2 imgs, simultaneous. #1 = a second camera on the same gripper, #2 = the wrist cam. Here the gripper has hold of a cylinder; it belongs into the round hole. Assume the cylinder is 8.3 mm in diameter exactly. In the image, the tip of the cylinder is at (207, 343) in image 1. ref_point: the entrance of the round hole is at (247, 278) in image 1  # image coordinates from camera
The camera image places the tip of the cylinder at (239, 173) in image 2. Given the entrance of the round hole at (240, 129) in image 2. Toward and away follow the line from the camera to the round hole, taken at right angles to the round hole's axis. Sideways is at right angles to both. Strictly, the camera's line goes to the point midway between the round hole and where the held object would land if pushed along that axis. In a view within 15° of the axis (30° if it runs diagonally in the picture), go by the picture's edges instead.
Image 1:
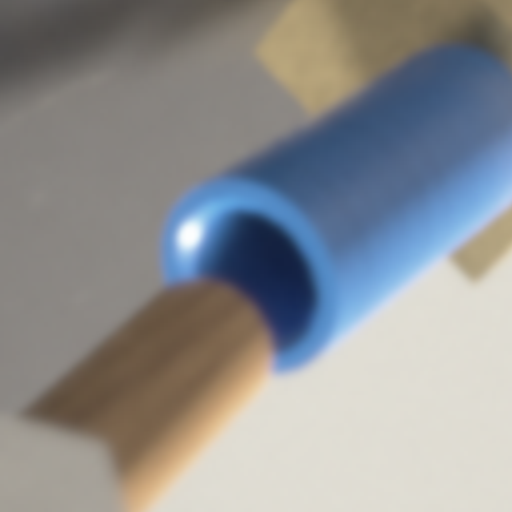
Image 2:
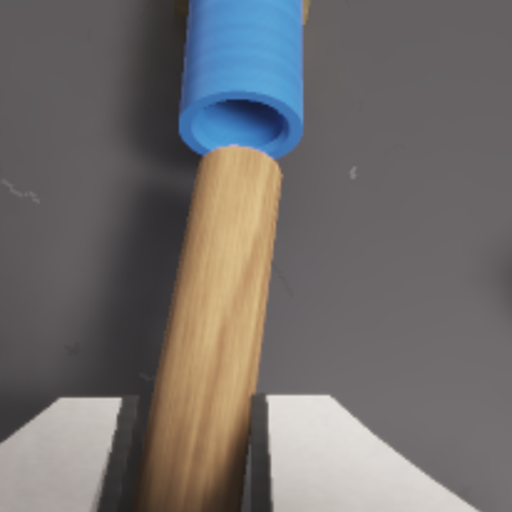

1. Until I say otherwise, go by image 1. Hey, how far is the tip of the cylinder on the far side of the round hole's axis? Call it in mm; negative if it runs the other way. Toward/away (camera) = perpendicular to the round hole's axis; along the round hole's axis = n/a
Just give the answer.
0
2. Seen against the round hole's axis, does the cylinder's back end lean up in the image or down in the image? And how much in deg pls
4.6° down
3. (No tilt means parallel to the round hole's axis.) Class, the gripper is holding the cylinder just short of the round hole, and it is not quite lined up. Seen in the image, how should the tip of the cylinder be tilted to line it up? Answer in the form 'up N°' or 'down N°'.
down 4.6°
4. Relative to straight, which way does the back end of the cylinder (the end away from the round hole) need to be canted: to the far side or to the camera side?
Far side
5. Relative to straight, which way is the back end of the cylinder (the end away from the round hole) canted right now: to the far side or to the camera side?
Camera side
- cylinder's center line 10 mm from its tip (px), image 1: (129, 419)
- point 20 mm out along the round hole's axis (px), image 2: (233, 304)
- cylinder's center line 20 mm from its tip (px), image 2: (211, 354)
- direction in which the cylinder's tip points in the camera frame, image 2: [0.11, -0.70, 0.70]
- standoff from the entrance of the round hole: 7 mm
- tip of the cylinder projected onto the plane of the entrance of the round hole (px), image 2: (242, 119)
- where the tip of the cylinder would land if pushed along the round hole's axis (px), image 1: (266, 299)
